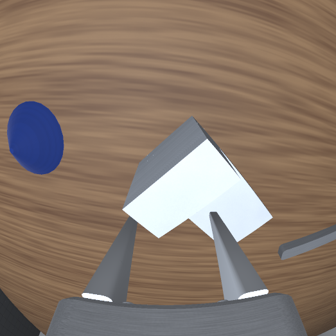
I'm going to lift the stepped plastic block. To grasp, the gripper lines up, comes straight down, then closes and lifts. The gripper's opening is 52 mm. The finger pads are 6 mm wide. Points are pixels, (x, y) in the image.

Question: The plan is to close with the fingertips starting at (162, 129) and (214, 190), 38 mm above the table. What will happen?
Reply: It's held firmly, and lifts cleanly.
